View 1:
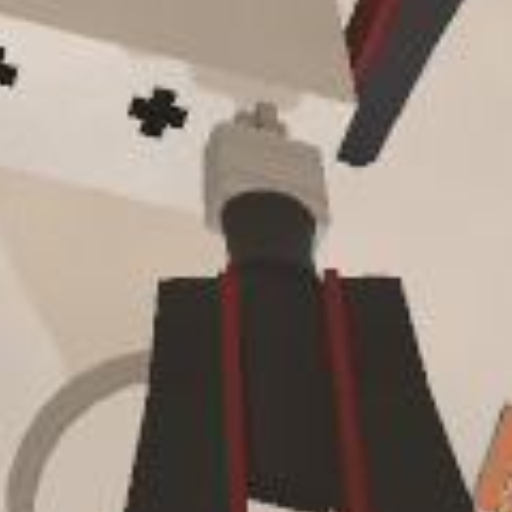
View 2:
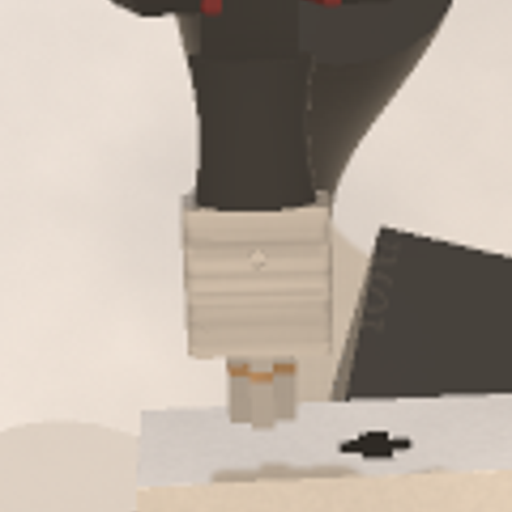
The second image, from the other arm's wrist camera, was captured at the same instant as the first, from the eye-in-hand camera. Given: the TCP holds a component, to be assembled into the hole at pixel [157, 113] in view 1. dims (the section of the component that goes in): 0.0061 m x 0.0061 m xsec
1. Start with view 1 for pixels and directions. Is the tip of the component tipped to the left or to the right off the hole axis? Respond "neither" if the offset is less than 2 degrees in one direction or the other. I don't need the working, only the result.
neither

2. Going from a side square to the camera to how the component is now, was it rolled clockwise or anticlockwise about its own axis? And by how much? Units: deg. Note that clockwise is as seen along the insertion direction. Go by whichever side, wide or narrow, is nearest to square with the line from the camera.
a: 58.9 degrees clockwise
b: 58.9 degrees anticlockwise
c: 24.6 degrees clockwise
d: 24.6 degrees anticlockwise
c

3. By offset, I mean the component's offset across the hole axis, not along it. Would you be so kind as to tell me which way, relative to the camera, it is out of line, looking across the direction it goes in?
Toward the camera

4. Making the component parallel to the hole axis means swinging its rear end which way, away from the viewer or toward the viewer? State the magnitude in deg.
Away, 0.2 degrees

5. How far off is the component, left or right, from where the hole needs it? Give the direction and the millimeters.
12 mm right

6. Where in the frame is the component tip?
(258, 122)

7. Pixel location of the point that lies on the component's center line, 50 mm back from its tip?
(283, 403)

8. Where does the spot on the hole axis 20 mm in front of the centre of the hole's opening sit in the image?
(160, 209)

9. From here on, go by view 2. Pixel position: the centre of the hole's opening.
(375, 445)

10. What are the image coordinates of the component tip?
(263, 418)

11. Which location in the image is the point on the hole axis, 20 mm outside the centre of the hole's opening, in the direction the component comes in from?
(371, 240)

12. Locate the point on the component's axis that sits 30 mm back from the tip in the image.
(251, 86)

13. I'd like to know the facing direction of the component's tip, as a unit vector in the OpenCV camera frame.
[0.01, 0.91, 0.42]

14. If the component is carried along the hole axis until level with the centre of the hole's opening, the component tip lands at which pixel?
(265, 471)

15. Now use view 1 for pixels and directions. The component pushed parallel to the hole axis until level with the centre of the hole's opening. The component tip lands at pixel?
(256, 99)
